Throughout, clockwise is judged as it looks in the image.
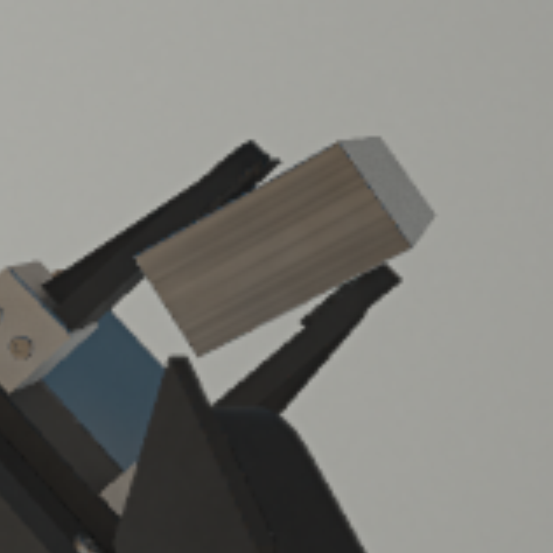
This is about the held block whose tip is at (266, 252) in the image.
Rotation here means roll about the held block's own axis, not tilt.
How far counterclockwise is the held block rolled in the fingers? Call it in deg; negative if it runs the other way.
-12.8
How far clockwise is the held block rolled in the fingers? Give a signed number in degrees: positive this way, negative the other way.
12.8
